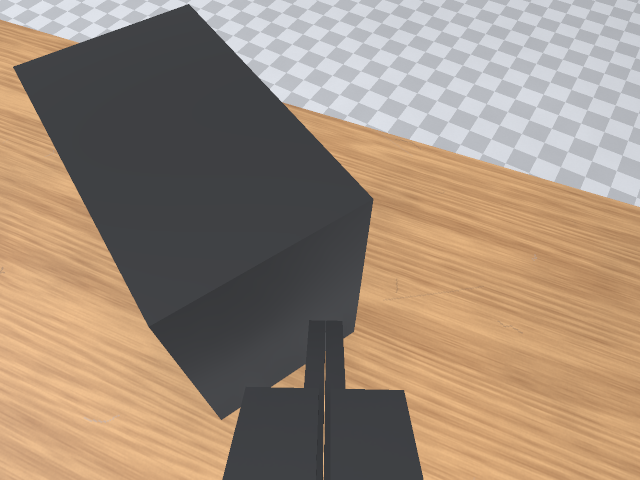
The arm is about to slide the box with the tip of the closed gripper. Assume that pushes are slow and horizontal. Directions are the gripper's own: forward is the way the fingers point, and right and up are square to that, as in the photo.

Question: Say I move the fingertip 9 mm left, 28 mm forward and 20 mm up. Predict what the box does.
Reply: It slides, and turns counterclockwise by about 10° (seen from above).

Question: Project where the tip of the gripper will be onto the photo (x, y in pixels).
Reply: (295, 245)

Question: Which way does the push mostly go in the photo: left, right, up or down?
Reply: up

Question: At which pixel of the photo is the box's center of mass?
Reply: (205, 216)
